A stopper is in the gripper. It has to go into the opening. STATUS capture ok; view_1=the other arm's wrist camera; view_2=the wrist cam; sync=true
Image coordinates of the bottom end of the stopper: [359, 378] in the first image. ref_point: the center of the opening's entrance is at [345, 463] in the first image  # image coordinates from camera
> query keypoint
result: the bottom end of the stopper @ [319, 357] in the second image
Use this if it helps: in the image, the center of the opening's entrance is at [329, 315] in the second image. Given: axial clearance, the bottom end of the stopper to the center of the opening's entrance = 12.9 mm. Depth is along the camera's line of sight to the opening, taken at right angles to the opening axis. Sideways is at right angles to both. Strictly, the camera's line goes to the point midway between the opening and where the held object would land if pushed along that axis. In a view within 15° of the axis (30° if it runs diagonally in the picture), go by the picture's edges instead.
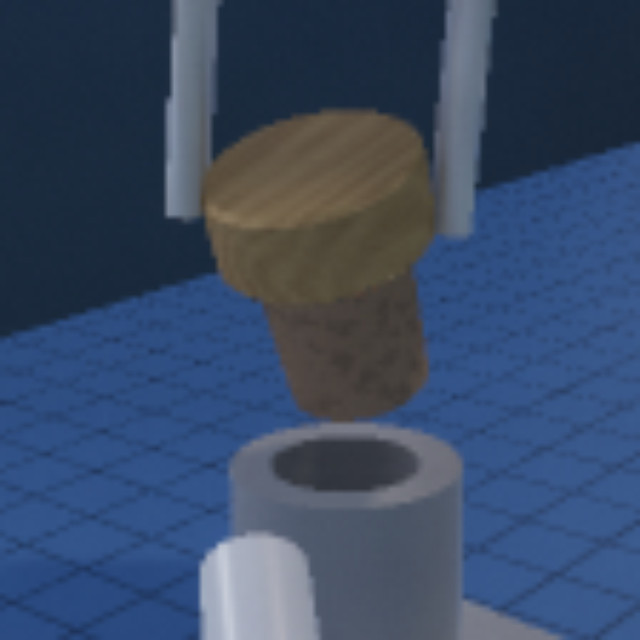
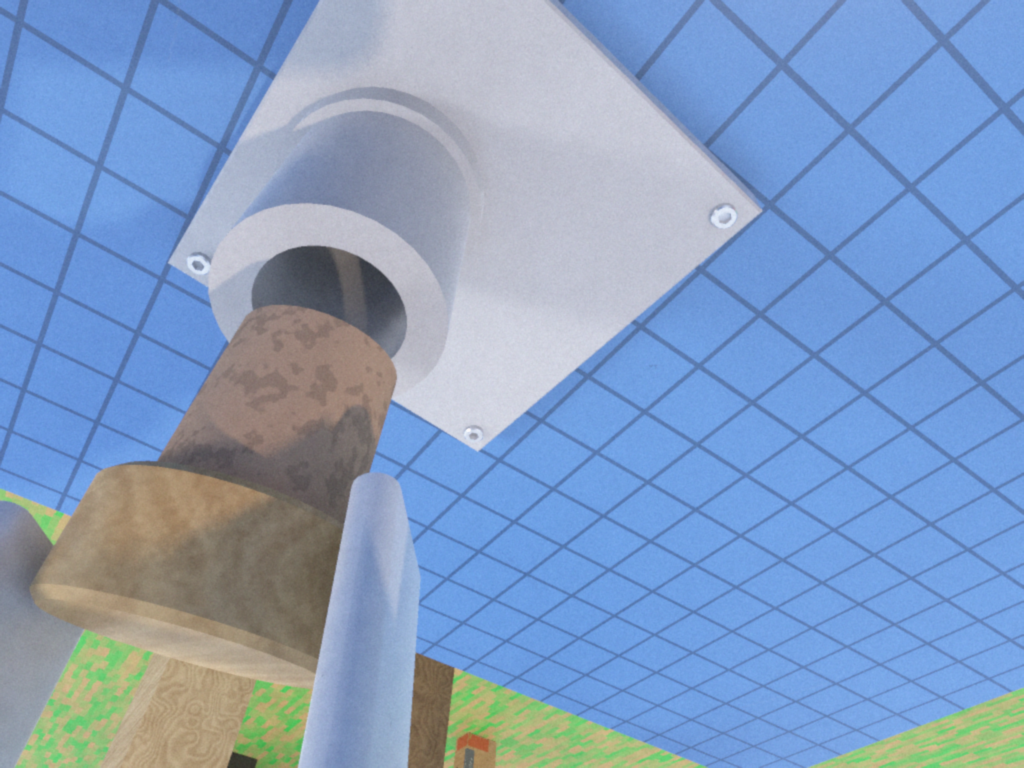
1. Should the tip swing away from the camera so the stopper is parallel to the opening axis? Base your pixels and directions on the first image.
No

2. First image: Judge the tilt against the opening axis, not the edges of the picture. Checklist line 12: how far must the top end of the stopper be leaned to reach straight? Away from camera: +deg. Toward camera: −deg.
17°

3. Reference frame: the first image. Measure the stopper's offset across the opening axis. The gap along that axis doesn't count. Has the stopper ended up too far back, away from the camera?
Yes

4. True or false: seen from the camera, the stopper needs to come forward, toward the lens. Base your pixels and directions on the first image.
True

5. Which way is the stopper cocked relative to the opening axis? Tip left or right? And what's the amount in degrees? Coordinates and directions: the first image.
Right, 10°

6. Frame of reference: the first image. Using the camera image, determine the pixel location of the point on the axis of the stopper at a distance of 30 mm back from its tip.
[318, 208]

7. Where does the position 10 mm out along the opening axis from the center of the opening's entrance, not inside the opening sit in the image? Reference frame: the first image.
[344, 401]

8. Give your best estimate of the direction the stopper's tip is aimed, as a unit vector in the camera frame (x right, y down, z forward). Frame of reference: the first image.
[0.24, 0.80, 0.54]

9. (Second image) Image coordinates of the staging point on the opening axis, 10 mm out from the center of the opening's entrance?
[311, 355]

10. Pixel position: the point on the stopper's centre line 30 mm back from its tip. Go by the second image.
[221, 578]

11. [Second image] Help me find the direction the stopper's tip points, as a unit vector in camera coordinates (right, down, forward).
[0.20, -0.82, 0.53]

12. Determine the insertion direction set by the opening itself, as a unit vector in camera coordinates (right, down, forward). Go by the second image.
[0.04, -0.64, 0.77]

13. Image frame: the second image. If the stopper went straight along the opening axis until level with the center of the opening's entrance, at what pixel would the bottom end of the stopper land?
[342, 304]

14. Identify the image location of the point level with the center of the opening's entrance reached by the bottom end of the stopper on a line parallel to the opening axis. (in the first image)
[360, 458]

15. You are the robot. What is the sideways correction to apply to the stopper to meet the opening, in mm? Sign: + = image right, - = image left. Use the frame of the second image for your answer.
-1.1 mm

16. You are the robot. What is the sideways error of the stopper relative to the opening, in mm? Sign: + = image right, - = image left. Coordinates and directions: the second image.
+1.1 mm
